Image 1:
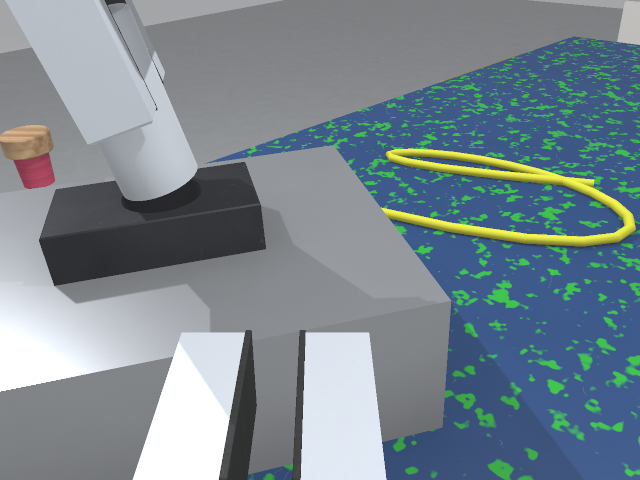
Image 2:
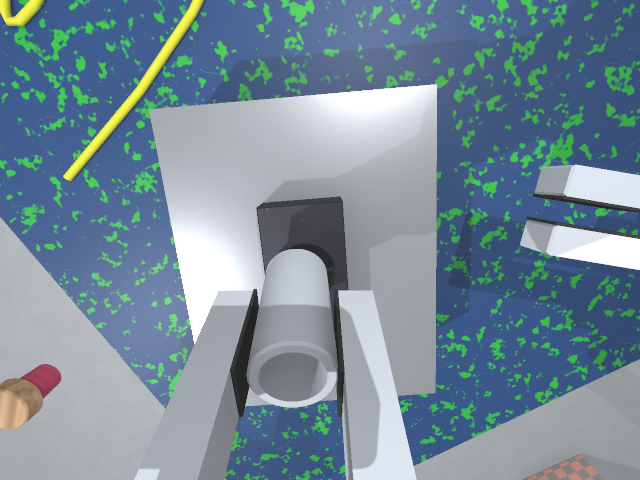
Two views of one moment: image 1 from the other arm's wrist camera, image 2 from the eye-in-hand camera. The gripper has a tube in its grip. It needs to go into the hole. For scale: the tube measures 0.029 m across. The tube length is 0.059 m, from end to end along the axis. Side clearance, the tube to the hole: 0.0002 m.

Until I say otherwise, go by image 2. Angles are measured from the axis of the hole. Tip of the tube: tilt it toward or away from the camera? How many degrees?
Away, 12°
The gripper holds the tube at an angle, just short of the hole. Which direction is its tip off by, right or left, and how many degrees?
Left, 5 degrees
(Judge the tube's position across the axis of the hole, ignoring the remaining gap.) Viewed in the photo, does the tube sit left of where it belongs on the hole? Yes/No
Yes
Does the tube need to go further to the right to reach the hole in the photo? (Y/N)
Y
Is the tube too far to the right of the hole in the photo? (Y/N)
N
